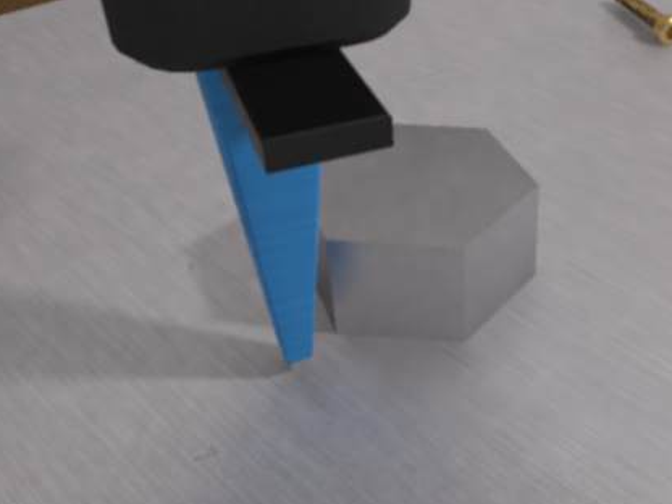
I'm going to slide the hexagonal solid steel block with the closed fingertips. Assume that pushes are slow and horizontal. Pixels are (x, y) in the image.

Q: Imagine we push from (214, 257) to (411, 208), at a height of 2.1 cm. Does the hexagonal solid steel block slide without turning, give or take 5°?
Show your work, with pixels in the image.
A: In the image, it goes mostly right.
The center of mass is at (416, 224). Projected to the push's height, it's at (415, 208).
The push's line passes through the center of mass.
Pushing right, through the center of mass, slides it with almost no turn.
Answer: Yes.
